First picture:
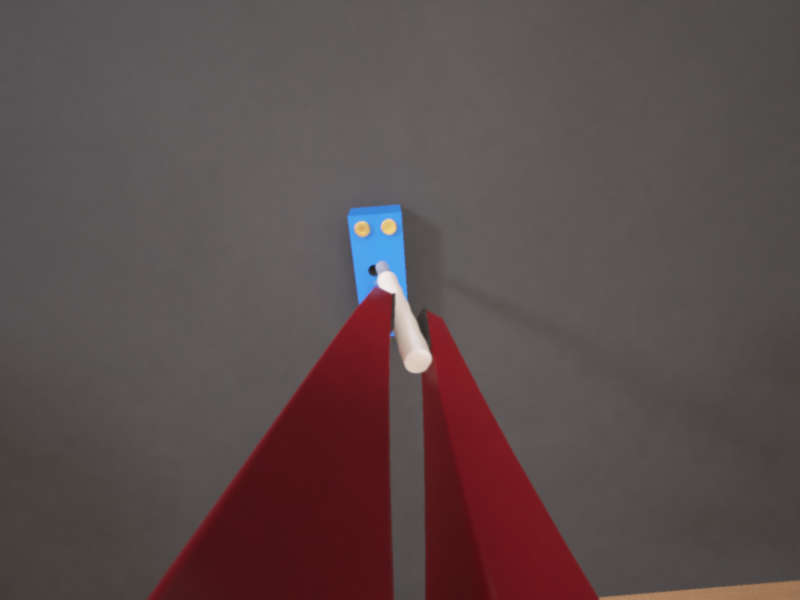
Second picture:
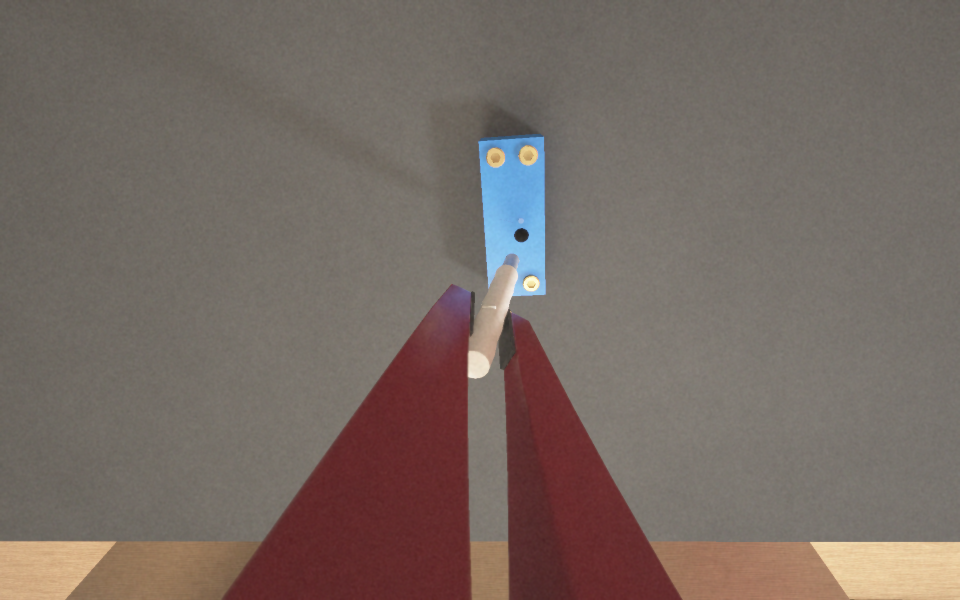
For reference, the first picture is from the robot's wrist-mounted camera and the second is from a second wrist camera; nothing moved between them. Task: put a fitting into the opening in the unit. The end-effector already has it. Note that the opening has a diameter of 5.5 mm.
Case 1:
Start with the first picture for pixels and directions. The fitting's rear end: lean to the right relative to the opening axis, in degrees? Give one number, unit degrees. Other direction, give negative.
+7.7
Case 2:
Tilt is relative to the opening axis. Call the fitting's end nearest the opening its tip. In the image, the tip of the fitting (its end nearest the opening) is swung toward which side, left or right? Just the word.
left
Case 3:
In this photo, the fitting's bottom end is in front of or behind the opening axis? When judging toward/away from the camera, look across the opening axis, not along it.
in front
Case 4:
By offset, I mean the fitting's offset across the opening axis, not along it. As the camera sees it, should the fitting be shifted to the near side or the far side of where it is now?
the far side
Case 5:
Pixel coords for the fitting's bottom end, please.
(381, 266)
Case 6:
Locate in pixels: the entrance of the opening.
(374, 270)
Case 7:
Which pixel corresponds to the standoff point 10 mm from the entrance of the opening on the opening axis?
(373, 278)
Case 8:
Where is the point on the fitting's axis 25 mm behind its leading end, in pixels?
(391, 291)
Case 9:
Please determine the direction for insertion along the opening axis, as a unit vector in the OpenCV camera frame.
[-0.04, -0.42, 0.91]
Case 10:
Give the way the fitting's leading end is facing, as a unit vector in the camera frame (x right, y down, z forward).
[-0.17, -0.42, 0.89]
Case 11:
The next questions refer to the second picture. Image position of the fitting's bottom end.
(512, 260)
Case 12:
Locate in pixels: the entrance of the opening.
(521, 235)
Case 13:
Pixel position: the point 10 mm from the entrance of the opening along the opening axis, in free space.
(522, 243)
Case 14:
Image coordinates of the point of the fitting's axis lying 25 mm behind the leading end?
(502, 286)
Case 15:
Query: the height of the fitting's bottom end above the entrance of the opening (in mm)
11.3 mm
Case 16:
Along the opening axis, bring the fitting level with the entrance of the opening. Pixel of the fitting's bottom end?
(511, 250)
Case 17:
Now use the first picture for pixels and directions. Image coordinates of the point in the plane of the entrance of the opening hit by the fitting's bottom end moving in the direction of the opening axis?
(382, 258)
